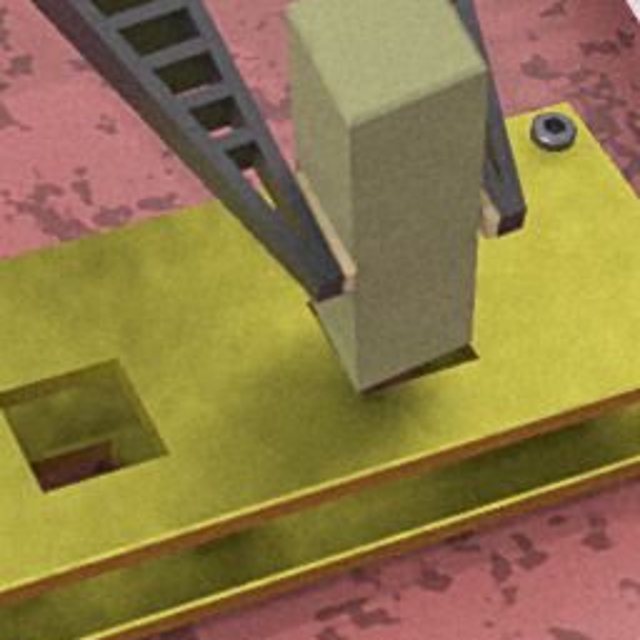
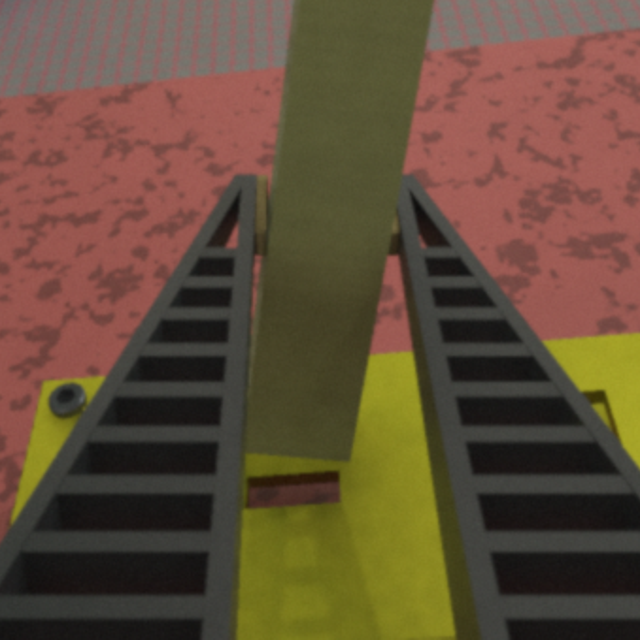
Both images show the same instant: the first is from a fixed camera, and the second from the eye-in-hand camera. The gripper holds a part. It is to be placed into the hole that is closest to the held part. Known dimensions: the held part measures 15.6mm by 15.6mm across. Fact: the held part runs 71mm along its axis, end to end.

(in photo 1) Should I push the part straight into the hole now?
No. Tilt the part's tail end 4° right and 19° farther from the camera, pivoting on its leading end. Move the part 0.8 mm right and 2.8 mm farther from the camera. Then guide it straight in.

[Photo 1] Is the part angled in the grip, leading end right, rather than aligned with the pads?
yes

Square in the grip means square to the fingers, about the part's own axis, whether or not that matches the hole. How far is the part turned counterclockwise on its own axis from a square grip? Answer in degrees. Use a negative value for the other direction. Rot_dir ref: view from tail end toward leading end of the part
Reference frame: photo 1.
1
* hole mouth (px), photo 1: [391, 330]
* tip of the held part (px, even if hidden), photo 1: [387, 316]
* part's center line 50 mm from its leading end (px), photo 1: [386, 130]
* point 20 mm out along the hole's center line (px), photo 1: [409, 221]
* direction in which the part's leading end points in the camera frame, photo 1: [0.05, 0.45, 0.89]
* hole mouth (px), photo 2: [284, 458]
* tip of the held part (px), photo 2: [294, 424]
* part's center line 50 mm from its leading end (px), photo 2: [341, 121]
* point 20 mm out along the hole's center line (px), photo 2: [268, 373]
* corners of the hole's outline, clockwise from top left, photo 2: [233, 418], [335, 410], [341, 502], [229, 510]
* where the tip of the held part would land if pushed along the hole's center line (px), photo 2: [298, 447]
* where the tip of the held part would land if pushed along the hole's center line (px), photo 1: [382, 345]

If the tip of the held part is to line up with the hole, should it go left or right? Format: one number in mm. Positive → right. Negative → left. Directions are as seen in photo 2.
-2.4

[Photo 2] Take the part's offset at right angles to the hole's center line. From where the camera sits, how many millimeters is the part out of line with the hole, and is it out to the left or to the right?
2.4 mm, to the right
